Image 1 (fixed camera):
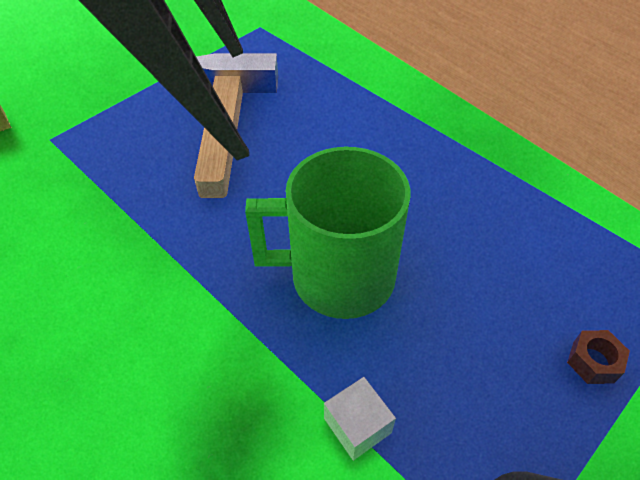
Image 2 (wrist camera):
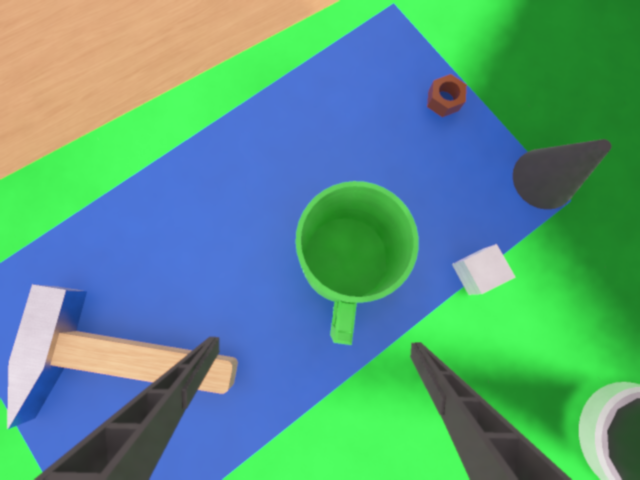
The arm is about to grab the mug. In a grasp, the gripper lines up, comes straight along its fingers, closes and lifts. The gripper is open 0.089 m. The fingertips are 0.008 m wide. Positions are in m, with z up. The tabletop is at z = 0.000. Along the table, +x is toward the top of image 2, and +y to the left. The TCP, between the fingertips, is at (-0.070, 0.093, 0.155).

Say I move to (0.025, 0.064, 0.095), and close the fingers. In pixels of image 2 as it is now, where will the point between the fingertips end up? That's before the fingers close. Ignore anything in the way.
(358, 191)

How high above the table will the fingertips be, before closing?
0.095 m

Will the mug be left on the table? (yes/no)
yes

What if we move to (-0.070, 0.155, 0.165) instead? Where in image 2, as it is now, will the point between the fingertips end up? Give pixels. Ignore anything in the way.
(174, 349)

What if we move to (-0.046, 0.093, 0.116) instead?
(315, 295)

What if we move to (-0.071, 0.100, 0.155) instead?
(301, 348)

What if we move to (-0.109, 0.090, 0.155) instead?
(321, 436)
